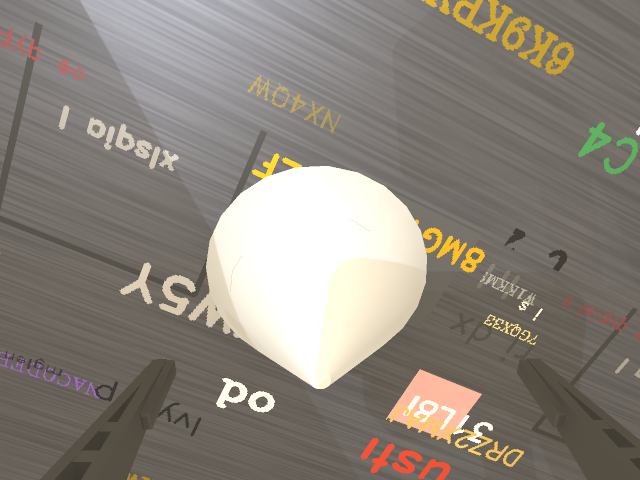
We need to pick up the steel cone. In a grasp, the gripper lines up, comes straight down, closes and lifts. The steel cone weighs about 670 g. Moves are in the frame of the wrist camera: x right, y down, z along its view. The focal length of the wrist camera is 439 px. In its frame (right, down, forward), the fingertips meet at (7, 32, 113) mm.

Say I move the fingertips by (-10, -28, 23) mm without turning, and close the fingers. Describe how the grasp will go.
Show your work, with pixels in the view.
Open fingertips: (169, 254) and (453, 255)
Their height above the table: 10 mm
Way in: clear.
The fingers overlap it by 32 mm from their tips.
They meet a corner or a slope.
That's too steep for friction to hold.
Answer: It slips out of the fingers as they lift.
